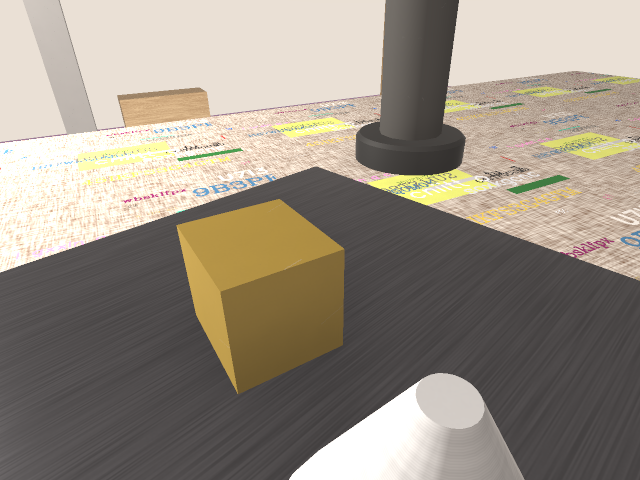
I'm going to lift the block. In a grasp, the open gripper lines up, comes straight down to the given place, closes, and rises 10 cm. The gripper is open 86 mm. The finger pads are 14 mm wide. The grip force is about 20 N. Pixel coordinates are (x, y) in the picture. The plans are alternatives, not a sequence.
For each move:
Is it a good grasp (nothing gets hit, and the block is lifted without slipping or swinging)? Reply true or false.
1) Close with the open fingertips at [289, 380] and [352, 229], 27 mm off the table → false
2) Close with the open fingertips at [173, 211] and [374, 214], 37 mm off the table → false
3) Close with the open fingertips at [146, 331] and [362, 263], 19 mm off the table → true
